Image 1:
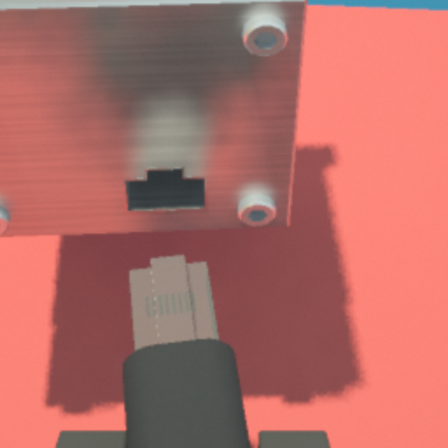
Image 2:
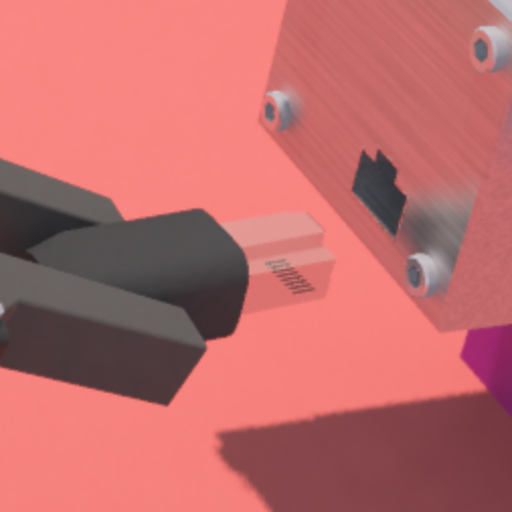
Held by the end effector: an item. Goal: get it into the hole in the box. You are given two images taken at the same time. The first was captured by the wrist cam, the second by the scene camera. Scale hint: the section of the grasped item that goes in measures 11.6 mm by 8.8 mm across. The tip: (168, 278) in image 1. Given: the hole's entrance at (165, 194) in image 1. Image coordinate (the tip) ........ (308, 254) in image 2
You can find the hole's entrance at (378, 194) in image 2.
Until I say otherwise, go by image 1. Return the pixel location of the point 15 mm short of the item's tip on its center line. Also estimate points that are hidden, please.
(179, 369)

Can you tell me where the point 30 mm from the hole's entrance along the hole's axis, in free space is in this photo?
(167, 377)

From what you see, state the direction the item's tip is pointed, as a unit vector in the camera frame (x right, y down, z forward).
[-0.14, -0.62, 0.78]

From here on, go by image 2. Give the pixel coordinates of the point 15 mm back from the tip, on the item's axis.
(215, 271)

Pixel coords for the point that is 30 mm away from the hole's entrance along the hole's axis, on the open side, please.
(181, 215)

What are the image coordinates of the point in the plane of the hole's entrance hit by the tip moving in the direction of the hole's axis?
(364, 247)

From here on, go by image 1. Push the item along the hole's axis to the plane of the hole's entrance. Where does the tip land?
(168, 231)

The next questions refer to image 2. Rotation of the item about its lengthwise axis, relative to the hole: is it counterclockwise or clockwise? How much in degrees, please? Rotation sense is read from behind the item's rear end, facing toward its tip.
0°

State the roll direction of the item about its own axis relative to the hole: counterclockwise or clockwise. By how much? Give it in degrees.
0°

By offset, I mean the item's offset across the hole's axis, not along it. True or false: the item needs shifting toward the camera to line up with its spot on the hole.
True

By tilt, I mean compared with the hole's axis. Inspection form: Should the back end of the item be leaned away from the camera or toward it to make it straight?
The back end should be leaned 4° away from the camera.

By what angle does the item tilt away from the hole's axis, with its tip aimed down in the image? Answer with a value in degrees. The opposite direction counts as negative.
-3

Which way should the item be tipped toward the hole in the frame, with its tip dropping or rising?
dropping
